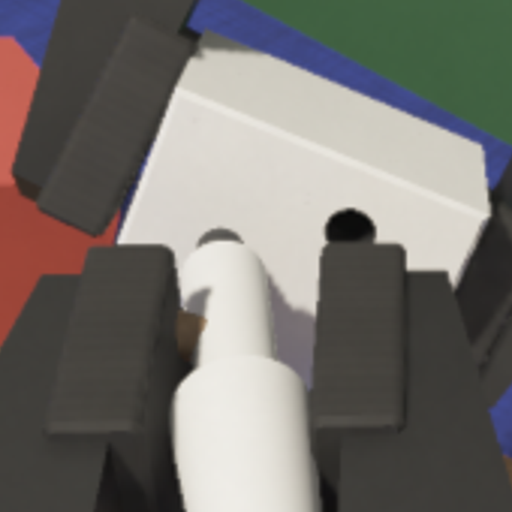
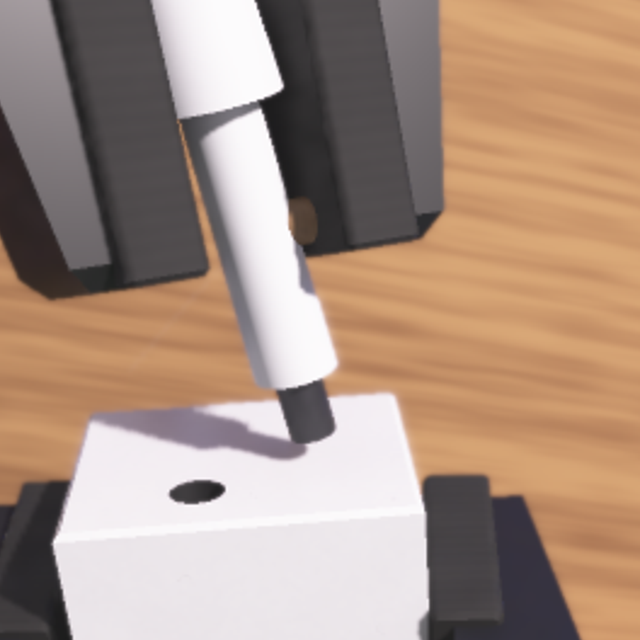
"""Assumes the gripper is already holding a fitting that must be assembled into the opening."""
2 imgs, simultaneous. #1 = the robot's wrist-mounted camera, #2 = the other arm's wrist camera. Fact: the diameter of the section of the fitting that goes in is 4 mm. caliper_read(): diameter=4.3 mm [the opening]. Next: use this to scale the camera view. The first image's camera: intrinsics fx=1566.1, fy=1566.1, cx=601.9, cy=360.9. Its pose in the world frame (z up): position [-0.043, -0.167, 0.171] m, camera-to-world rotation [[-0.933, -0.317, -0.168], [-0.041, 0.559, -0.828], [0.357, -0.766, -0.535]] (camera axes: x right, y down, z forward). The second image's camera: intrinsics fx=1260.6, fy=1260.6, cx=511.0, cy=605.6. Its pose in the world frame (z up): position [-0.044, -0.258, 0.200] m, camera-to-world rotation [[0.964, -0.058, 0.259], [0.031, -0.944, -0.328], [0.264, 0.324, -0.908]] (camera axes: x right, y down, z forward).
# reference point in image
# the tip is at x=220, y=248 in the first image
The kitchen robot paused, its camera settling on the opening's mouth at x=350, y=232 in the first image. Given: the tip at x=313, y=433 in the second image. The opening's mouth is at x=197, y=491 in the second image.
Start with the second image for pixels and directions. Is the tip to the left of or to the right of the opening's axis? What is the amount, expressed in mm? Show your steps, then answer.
Tip at x=313, y=433, opening at x=197, y=491
Gap along the axis ≈ 2.3 mm
Pushed straight in, it lands at x=316, y=458
Its miss has a component of 121.8 px to the right
Scale that way ≈ 12.49 px/mm
Offset = 121.8 / 12.49 = 9.8 mm
=> right, 9.8 mm
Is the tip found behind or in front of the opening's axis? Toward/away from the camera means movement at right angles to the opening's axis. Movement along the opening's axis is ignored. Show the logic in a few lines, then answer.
The second image: tip at x=313, y=433, opening at x=197, y=491
The first image: tip at x=220, y=248, opening at x=350, y=232
Let g be the gap along the axis, d the offset away from the second image's camera, and s the offset to the right in the second image
s ≈ 9.8 mm
In the second image it looks 3.6 mm out along the axis: 0.91 g + 0.42 d - 0.02 s = 3.6
In the first image it looks 2.6 mm out along the axis: 0.36 g + 0.91 d - 0.22 s = 2.6
Solving: g = 2.2 mm, d = 4.4 mm
=> behind
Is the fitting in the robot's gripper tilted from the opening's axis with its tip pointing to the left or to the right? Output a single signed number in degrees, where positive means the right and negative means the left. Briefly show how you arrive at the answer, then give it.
Tip at x=313, y=433
30 mm back along its center line: x=200, y=47
If it were straight, that would be at x=279, y=38
The difference has a component of 79.3 px to the left
At about 14.41 px/mm, that's 79.3 / 14.41 = 5.5 mm
Its back end leans asin(5.5 / 30) = 11° that way, so its tip points to the right
=> 11
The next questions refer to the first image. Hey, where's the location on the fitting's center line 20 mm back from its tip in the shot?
x=236, y=370
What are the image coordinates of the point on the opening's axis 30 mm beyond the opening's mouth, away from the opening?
x=332, y=390
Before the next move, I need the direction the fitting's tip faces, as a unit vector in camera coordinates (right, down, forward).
[-0.26, -0.50, 0.82]
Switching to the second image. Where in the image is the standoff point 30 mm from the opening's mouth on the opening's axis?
x=139, y=87
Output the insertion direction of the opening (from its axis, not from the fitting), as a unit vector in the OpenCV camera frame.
[0.00, 0.86, 0.51]
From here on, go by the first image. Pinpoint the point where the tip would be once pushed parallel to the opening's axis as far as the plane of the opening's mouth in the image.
x=223, y=238
